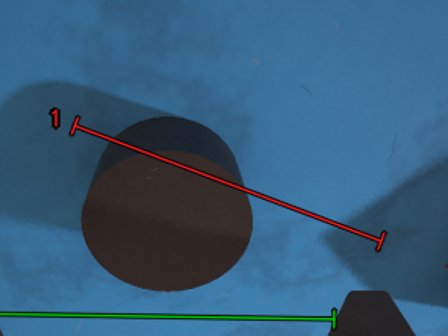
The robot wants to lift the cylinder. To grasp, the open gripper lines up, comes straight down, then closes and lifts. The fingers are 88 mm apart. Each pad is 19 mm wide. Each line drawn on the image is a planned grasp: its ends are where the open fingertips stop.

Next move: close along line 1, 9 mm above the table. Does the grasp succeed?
Yes
